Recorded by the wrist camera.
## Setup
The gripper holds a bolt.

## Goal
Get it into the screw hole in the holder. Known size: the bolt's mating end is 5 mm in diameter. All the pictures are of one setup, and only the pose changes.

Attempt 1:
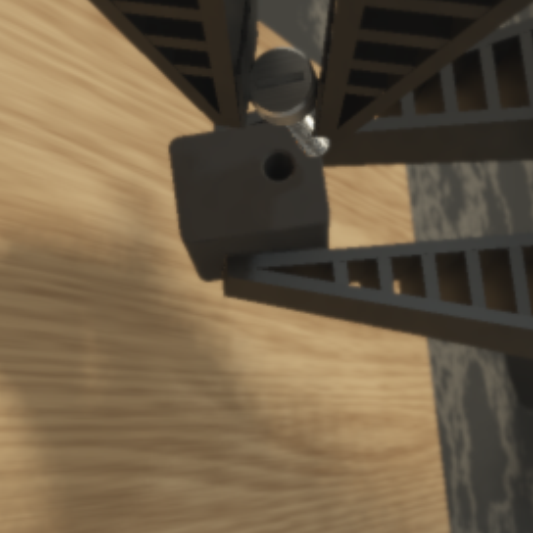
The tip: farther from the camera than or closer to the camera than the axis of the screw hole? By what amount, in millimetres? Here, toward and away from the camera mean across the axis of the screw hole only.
Closer, 1 mm
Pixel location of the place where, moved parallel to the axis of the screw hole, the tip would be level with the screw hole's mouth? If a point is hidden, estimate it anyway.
(314, 168)
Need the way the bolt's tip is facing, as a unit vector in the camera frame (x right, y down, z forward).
[0.22, 0.01, 0.98]

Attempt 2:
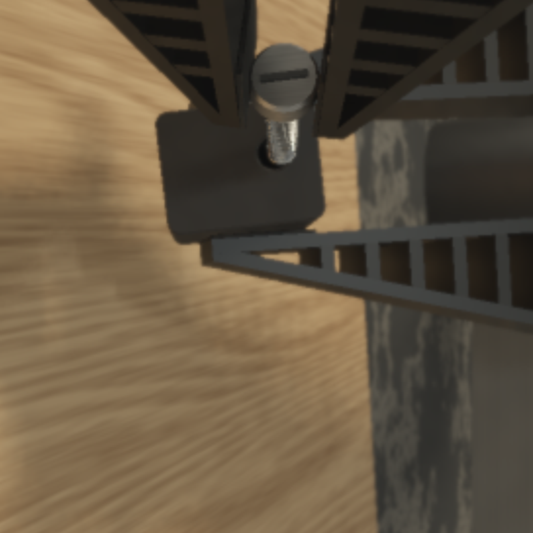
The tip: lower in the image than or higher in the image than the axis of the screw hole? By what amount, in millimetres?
0 mm
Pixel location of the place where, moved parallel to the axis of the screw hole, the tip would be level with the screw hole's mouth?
(280, 151)
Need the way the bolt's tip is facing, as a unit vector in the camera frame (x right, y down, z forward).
[0.02, 0.07, 1.00]

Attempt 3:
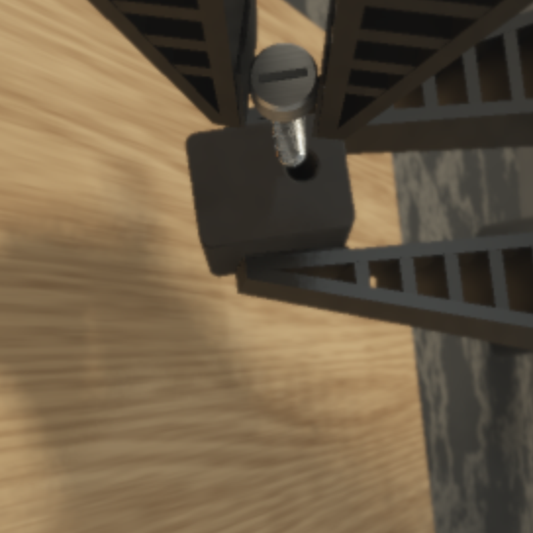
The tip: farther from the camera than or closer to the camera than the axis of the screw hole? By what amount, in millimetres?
Farther, 1 mm
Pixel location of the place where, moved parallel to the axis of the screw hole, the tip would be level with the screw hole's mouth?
(290, 159)
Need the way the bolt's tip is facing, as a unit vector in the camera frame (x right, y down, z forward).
[0.08, 0.08, 0.99]

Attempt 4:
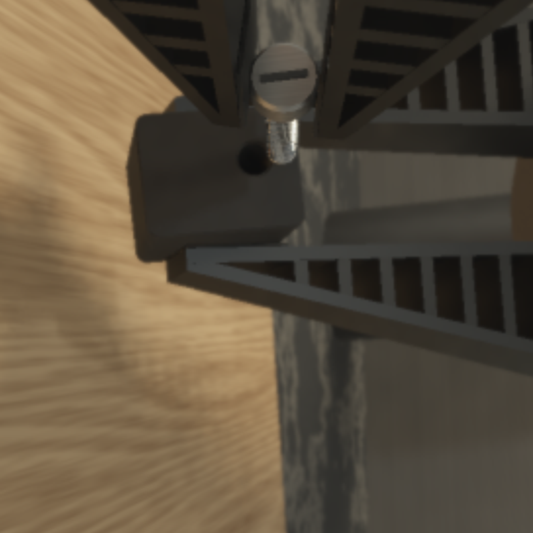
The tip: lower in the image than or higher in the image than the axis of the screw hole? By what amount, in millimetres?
Higher, 2 mm
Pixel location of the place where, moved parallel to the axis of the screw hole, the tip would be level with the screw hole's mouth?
(280, 150)
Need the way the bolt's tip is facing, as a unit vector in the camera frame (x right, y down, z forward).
[0.02, 0.07, 1.00]

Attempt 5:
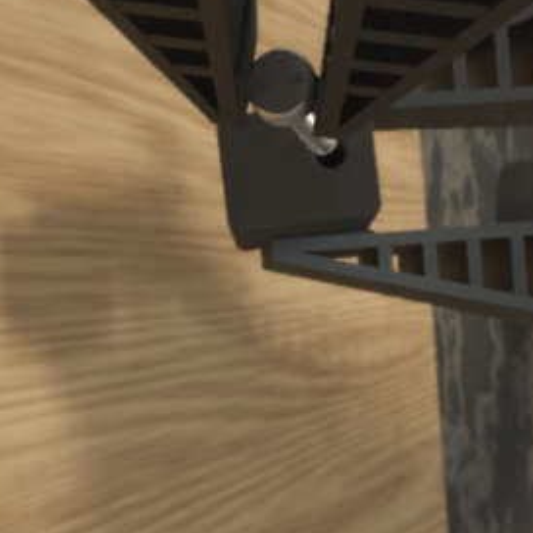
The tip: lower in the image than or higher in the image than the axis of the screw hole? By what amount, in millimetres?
0 mm
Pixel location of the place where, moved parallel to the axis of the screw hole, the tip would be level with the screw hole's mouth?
(320, 150)
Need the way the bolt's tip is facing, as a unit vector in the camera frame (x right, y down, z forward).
[0.26, 0.00, 0.96]
